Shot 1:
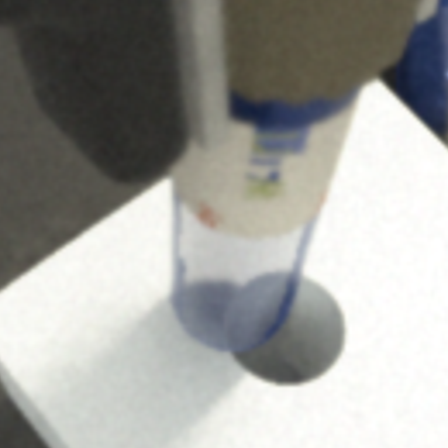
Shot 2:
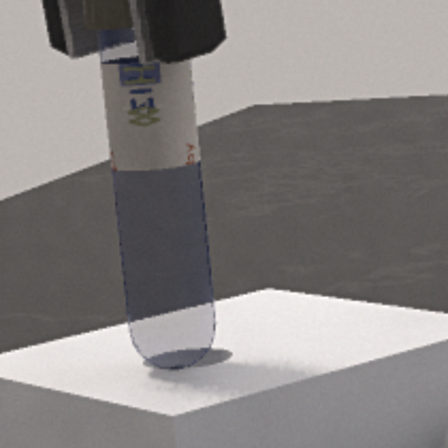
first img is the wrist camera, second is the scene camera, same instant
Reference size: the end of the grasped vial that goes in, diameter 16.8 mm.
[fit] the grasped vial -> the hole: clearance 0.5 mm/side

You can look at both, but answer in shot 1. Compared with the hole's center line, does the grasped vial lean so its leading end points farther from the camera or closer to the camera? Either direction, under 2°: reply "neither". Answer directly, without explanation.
neither
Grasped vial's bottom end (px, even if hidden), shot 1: [228, 313]
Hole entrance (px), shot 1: [285, 327]
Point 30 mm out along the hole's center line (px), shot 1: [317, 230]
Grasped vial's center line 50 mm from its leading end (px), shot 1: [261, 112]
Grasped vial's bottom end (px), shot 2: [176, 368]
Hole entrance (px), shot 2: [188, 358]
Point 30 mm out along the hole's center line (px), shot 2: [172, 208]
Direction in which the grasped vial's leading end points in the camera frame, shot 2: [0.09, 0.97, 0.21]
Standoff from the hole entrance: 0.2 mm
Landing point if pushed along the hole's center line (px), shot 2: [176, 368]
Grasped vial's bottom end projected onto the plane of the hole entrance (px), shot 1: [228, 313]
